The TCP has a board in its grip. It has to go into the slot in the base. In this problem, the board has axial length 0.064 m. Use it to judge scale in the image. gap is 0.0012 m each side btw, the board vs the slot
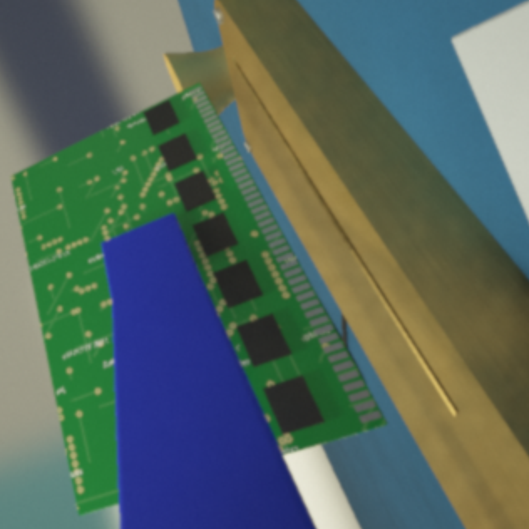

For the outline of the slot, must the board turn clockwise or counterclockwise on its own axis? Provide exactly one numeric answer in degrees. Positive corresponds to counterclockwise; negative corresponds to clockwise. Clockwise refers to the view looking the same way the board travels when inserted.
0

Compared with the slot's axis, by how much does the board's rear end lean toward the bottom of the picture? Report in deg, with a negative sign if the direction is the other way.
0

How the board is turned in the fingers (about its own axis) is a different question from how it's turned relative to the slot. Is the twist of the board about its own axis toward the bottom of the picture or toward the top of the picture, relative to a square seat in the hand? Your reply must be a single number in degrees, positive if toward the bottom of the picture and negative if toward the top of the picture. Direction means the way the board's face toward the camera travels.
17

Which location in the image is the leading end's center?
[273, 216]

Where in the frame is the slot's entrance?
[319, 196]

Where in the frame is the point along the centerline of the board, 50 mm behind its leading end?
[86, 293]

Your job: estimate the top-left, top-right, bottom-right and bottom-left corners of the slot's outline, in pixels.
[233, 57], [456, 408], [452, 411], [235, 67]

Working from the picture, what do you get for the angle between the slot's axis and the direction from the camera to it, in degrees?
78°

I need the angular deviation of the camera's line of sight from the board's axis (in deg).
83°

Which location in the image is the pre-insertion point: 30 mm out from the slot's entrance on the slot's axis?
[197, 246]

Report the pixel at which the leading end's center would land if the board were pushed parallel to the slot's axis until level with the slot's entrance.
[319, 197]

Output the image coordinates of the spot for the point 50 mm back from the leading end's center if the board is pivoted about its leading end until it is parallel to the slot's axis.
[86, 293]

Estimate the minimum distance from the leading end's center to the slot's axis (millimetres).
0.6 mm
